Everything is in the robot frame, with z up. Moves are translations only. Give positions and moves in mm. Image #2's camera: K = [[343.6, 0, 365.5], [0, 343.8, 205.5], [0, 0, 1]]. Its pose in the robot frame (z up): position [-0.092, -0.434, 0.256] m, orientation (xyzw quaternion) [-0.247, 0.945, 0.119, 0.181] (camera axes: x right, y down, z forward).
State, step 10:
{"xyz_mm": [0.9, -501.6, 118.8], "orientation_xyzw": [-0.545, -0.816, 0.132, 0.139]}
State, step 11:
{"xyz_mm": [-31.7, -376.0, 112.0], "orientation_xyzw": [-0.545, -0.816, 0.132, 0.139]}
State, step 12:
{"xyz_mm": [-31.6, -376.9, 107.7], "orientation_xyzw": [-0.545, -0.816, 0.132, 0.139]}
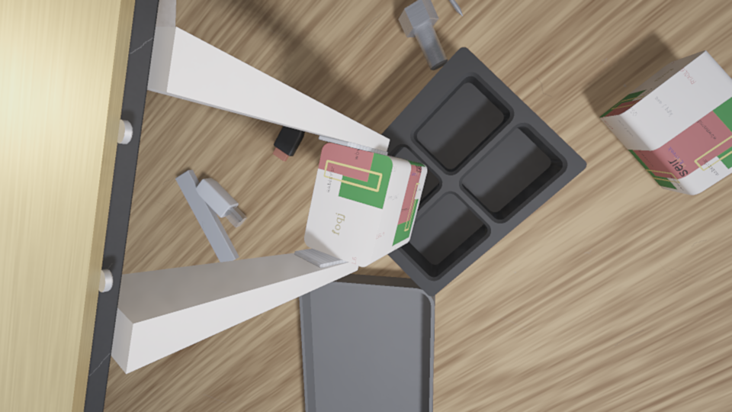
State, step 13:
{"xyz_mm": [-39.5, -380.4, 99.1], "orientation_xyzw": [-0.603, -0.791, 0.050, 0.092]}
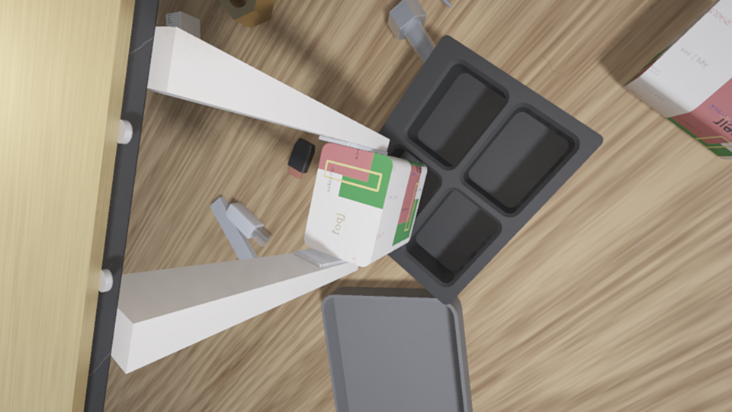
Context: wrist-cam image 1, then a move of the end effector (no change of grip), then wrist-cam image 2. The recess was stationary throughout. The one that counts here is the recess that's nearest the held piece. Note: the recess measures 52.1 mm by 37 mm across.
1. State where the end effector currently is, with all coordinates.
[-39.5, -380.4, 99.1]

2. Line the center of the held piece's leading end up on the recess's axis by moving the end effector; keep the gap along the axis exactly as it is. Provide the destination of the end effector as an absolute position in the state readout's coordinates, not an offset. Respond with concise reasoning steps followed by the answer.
Now at [-39.5, -380.4, 99.1]
Move by [1.4, -1.2, 0.0]
x: -39.5 + 1.4 = -38.1
y: -380.4 - 1.2 = -381.6
z: 99.1 + 0.0 = 99.1
Answer: [-38.1, -381.6, 99.1]

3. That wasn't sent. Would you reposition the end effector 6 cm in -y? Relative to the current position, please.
[0.0, -60.0, 0.0]

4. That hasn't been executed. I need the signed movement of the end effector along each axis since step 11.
[-7.8, -4.4, -12.9]
